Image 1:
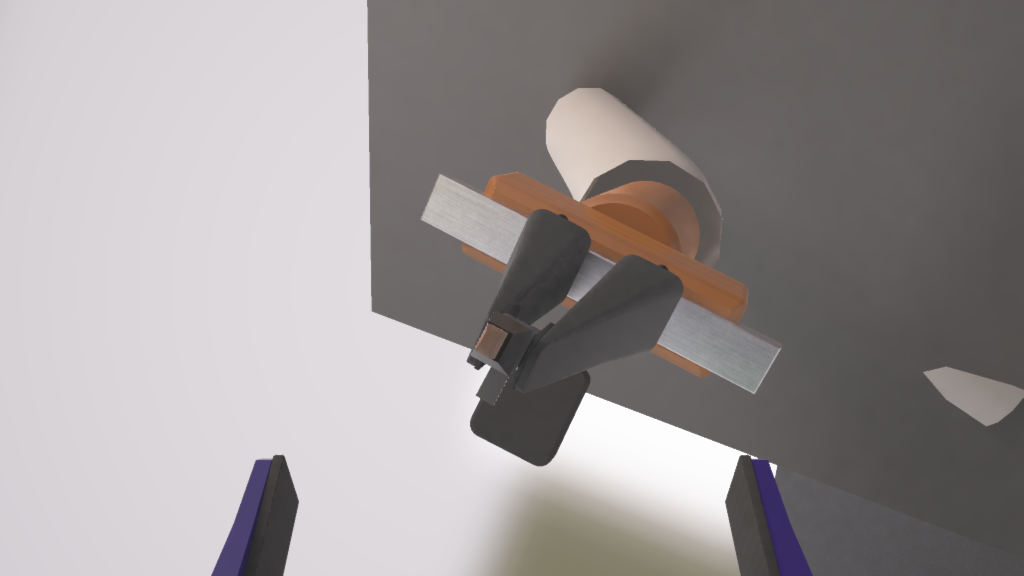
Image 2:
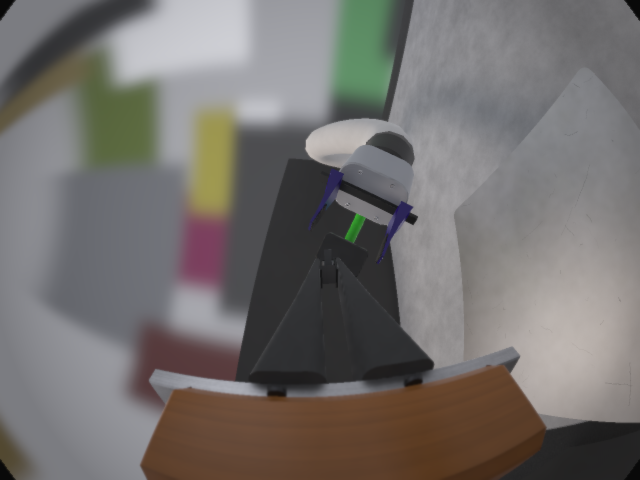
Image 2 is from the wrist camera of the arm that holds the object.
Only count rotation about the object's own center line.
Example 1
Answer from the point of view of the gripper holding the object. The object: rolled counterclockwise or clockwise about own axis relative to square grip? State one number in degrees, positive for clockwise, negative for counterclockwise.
0

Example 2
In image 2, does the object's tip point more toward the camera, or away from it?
Away
